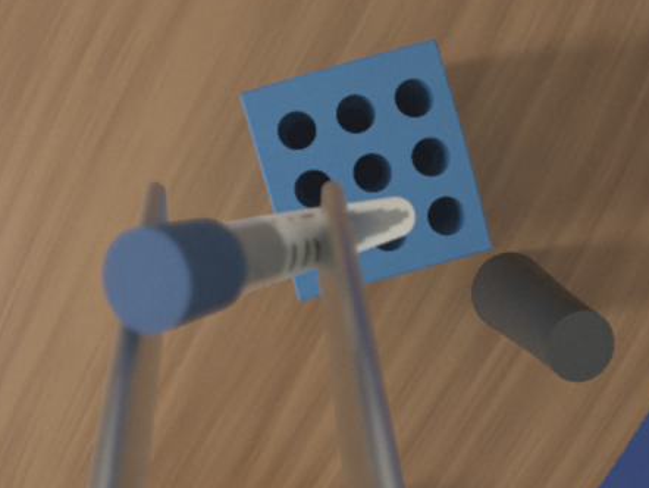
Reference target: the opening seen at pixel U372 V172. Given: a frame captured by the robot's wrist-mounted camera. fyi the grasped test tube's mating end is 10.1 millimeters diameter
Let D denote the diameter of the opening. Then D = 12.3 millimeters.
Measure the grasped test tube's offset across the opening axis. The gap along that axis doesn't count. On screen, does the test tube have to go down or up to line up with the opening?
Up

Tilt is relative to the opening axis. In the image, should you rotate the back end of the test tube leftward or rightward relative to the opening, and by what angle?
Rightward, 20°
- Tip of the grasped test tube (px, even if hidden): [396, 216]
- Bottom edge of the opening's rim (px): [372, 192]
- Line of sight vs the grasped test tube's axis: 16 degrees
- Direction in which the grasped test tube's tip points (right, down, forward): [0.46, -0.13, 0.88]

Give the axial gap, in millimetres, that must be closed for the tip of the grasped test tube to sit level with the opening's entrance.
Unclear when looking along the axis: about 25 to 48 mm. A look from the side would help.
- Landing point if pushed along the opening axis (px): [385, 207]
